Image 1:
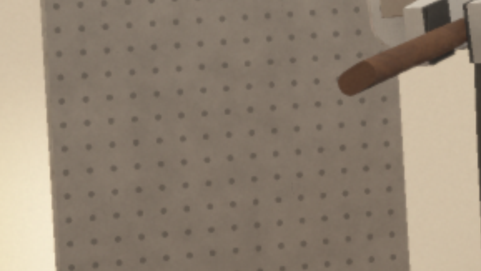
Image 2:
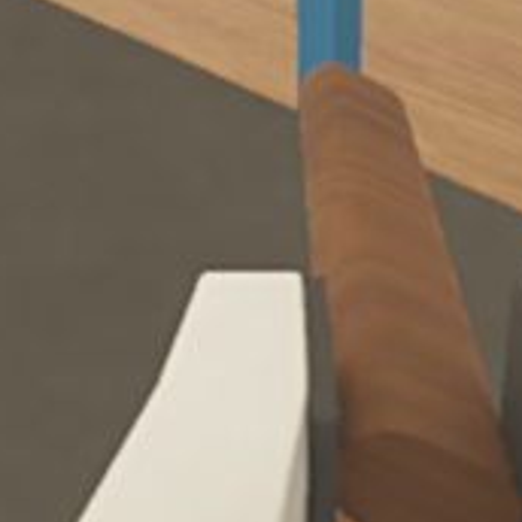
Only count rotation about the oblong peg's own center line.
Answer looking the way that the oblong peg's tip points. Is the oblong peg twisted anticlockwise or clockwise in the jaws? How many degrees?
clockwise, 27.8°
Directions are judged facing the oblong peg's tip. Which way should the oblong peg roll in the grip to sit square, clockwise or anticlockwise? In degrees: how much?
clockwise, 27.8°
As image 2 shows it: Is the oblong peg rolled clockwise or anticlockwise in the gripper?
clockwise
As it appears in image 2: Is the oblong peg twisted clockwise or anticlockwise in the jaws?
clockwise
